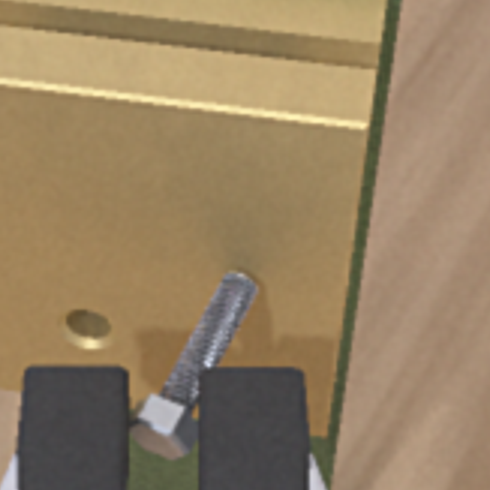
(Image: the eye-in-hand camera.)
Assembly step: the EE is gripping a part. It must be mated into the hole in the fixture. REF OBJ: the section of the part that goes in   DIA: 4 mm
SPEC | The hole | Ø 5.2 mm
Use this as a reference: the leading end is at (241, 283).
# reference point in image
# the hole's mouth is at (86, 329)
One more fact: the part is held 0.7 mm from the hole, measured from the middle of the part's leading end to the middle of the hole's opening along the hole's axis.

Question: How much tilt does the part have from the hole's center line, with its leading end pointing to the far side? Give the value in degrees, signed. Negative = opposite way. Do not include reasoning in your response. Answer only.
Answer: -12
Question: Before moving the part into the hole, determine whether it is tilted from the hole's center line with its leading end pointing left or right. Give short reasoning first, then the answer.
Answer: Leading end at (241, 283)
20 mm back along its center line: (156, 440)
If it were straight, that would be at (210, 438)
The difference has a component of 50.5 px left
At about 10.32 px/mm, that's 50.5 / 10.32 = 4.9 mm
Its rear end leans asin(4.9 / 20) = 14° that way, so its leading end points right
Answer: right
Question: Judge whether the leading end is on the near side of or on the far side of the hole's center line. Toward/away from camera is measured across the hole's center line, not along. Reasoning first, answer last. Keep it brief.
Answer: Leading end at (241, 283), hole at (86, 329)
Gap along the axis ≈ 0.7 mm
Pushed straight in, it lands at (242, 278)
Its miss has a component of 86.9 px to the near side
Scale that way ≈ 5.89 px/mm
Offset = 86.9 / 5.89 = 14.8 mm
Answer: near side
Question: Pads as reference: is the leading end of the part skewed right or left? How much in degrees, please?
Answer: right, 26°
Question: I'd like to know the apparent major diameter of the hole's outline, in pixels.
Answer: 46 px
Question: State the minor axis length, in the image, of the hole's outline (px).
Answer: 28 px
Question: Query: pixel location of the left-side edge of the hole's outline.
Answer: (64, 324)
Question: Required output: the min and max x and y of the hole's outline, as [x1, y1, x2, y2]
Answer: [64, 314, 109, 344]
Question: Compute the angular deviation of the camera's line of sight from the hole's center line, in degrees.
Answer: 52°
